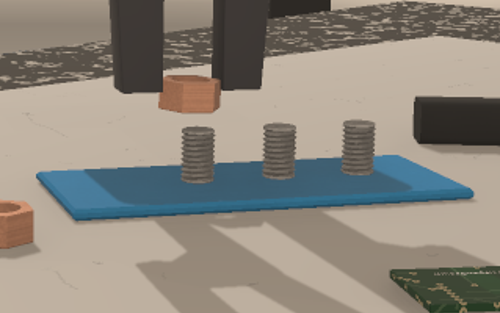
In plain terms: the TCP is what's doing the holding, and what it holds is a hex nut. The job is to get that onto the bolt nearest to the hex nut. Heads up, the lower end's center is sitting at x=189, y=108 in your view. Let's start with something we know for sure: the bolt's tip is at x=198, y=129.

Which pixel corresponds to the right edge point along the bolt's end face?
x=215, y=129
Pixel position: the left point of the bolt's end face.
x=181, y=128
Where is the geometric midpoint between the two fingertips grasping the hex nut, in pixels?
x=187, y=88
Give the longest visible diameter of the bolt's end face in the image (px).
33
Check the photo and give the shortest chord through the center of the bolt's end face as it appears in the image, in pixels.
6
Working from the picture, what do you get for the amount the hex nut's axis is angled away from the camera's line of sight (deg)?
80
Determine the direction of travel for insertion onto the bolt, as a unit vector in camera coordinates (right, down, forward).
[-0.01, 0.98, 0.20]
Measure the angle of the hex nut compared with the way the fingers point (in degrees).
2
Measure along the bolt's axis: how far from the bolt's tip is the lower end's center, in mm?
5.1 mm
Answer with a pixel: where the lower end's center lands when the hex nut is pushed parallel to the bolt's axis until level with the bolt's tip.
x=188, y=130
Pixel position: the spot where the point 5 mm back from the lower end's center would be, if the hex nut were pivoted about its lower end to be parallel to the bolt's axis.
x=189, y=87
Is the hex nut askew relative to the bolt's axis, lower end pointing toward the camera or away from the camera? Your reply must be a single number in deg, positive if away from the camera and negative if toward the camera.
-1
